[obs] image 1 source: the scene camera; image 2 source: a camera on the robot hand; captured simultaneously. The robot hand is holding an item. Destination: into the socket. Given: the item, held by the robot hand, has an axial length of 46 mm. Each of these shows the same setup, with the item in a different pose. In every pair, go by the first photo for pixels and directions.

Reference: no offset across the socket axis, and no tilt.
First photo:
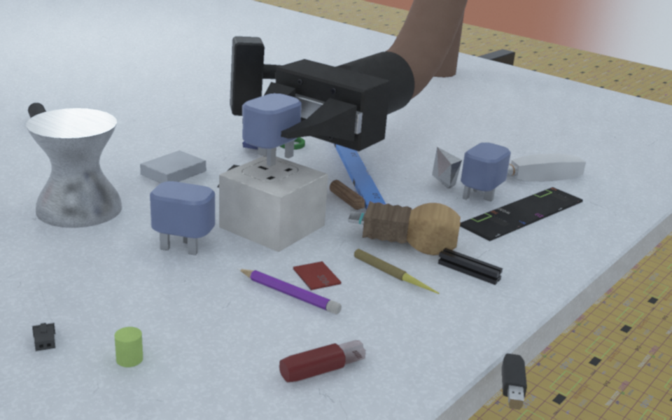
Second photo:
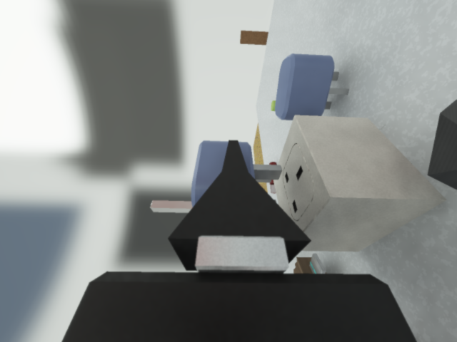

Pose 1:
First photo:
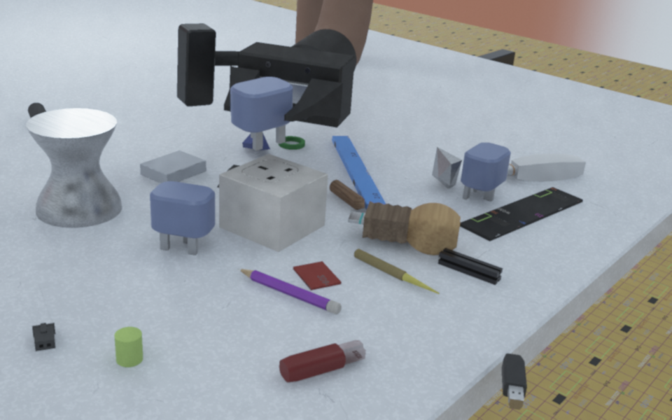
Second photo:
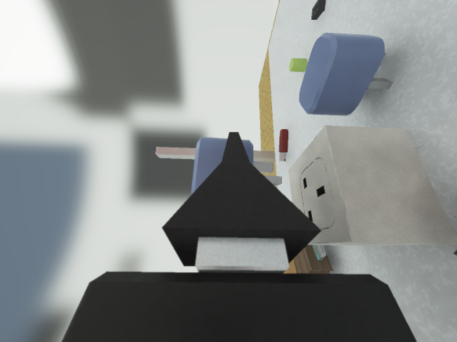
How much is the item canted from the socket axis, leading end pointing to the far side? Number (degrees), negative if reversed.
2
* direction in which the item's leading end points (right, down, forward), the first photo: [-0.05, 0.88, 0.47]

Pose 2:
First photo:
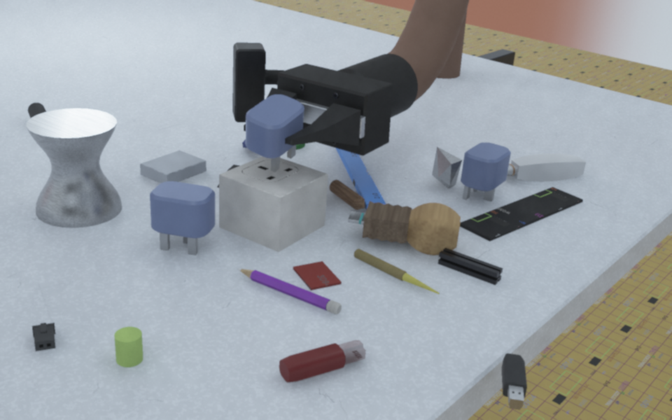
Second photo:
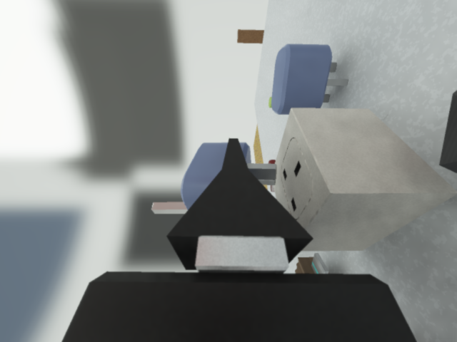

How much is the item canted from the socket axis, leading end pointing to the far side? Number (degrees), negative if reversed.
14
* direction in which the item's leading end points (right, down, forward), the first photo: [-0.09, 0.76, 0.64]

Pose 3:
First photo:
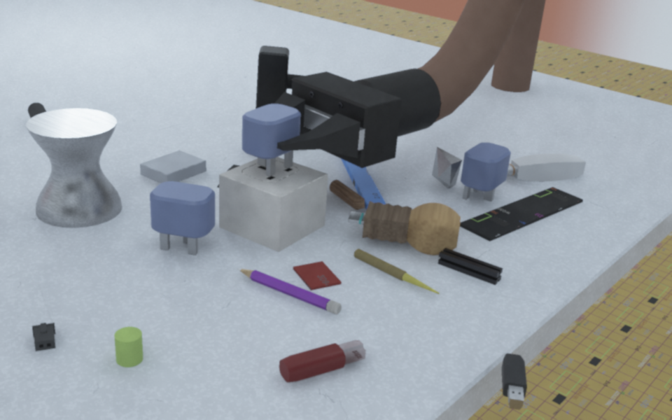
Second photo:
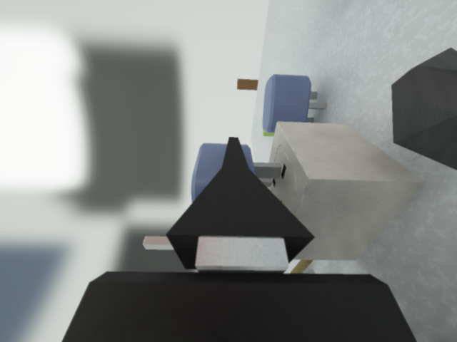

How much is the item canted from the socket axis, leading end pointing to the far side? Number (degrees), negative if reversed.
0
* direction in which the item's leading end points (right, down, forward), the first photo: [-0.06, 0.90, 0.43]

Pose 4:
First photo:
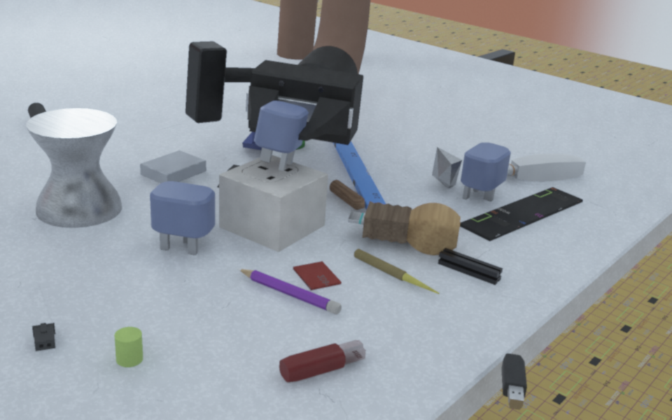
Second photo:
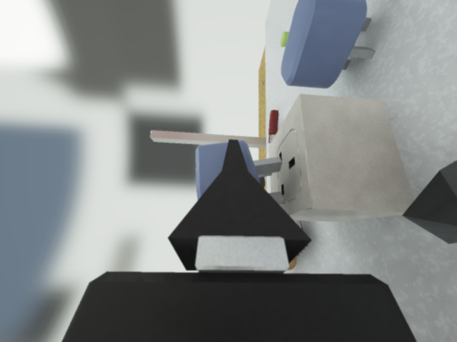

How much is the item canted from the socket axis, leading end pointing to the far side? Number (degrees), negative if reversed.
-6
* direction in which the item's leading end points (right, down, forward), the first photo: [-0.22, 0.92, 0.31]

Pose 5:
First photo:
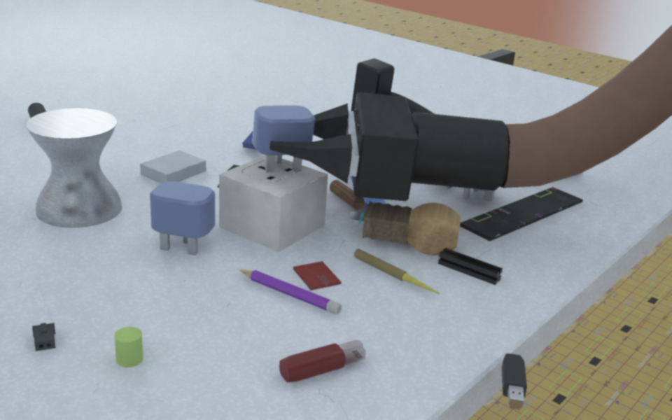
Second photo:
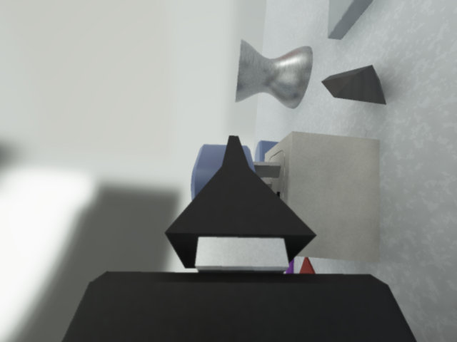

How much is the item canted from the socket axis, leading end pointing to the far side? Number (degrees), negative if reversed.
2
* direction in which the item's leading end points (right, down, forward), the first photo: [-0.11, 0.88, 0.47]
